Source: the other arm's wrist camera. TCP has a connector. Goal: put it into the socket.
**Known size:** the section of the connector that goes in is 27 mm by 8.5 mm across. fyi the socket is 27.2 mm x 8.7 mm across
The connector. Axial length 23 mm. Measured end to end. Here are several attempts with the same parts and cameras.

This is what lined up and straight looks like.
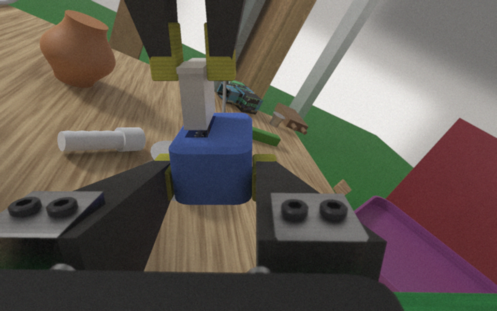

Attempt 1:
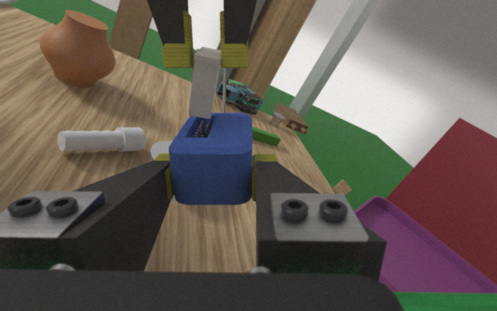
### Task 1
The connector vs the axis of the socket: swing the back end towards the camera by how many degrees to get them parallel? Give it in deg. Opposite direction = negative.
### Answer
-2
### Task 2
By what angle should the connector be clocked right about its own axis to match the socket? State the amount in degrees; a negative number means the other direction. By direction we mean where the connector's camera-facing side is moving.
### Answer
-4
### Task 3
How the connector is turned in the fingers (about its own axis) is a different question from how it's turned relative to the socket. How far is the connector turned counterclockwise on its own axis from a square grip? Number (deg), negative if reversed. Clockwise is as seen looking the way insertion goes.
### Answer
0
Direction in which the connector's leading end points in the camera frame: [-0.20, 0.88, 0.42]
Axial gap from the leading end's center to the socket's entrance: 6.4 mm

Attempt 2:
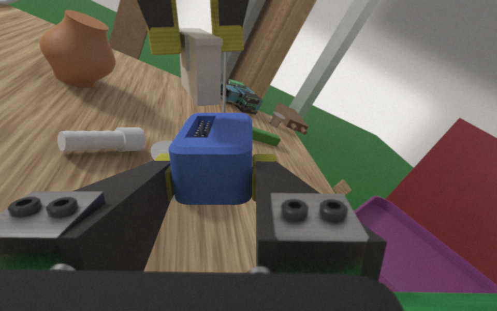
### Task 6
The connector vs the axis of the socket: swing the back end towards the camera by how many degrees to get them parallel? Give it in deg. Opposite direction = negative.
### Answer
-5
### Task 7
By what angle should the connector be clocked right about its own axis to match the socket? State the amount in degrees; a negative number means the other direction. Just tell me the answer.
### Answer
-24
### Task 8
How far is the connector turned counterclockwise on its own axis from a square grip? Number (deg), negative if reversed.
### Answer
11
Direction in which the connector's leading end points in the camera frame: [-0.06, 0.87, 0.49]
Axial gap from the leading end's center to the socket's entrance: 13.2 mm

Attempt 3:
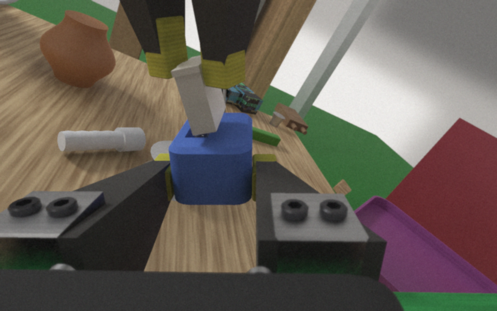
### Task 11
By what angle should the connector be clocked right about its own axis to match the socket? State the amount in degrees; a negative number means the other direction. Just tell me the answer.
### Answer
2
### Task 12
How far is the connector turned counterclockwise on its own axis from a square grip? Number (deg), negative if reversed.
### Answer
28
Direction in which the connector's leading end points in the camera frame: [0.20, 0.87, 0.44]
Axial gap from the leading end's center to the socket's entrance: 4.8 mm

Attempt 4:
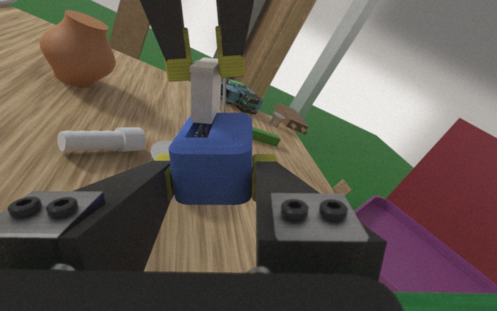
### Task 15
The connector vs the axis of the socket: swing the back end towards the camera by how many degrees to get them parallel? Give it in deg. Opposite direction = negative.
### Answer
-1
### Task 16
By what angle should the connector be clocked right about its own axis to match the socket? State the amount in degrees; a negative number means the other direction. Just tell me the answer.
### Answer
2
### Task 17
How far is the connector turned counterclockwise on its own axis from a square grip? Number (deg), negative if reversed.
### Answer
-11
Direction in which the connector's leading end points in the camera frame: [-0.08, 0.90, 0.43]
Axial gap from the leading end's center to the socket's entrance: 1.3 mm

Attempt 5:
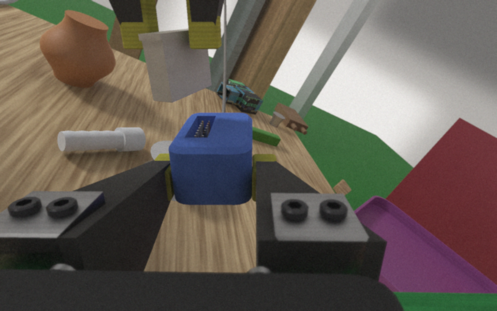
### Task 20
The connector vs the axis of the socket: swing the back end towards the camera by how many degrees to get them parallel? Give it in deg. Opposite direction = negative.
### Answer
-1
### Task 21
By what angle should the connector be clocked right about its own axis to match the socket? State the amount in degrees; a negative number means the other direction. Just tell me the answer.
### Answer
24
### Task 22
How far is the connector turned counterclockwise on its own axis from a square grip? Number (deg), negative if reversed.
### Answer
-24
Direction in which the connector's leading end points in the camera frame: [0.04, 0.89, 0.45]
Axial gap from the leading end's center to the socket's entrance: 13.8 mm

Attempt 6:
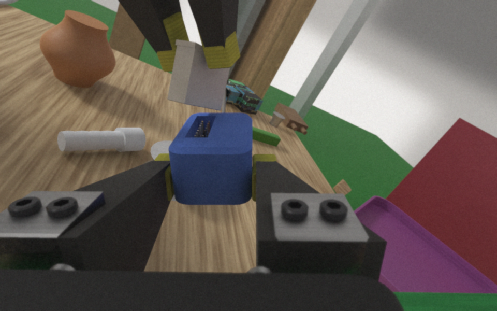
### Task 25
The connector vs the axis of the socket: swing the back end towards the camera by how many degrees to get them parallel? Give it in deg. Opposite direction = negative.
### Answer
13
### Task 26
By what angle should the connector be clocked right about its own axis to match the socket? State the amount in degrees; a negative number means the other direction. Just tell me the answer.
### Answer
27
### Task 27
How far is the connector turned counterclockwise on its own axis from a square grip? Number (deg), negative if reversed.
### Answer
-4
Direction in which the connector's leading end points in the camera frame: [-0.23, 0.96, 0.16]
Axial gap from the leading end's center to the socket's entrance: 7.0 mm

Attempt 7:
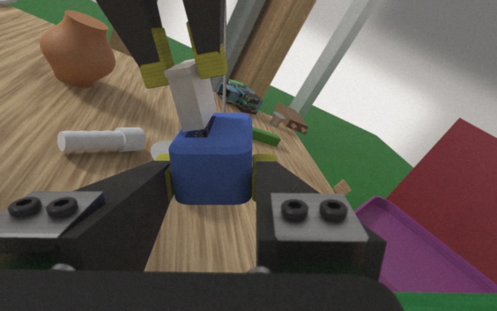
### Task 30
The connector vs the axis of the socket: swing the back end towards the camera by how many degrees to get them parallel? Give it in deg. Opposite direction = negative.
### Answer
2
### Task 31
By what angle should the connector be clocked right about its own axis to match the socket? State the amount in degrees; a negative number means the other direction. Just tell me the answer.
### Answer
3
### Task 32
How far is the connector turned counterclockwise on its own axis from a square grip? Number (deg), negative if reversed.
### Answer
-3
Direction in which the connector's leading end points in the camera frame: [0.17, 0.89, 0.42]
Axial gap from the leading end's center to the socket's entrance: 2.7 mm
